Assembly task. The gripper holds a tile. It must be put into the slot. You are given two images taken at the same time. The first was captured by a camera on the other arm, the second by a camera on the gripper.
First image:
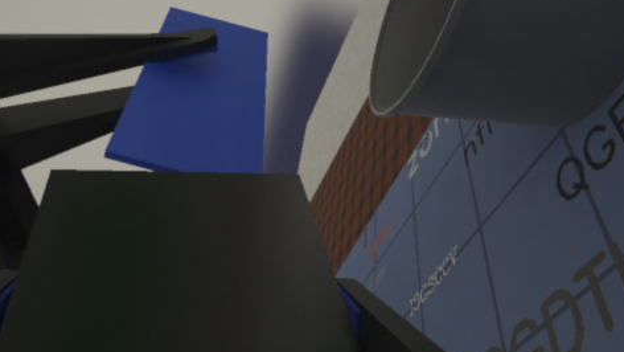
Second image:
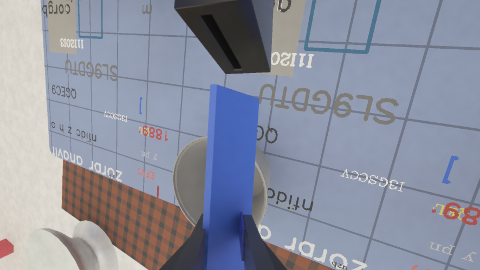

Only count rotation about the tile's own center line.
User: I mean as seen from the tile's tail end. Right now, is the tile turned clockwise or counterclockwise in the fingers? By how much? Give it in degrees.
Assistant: 26.8 degrees counterclockwise

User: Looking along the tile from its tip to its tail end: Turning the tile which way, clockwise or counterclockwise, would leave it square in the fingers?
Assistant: counterclockwise
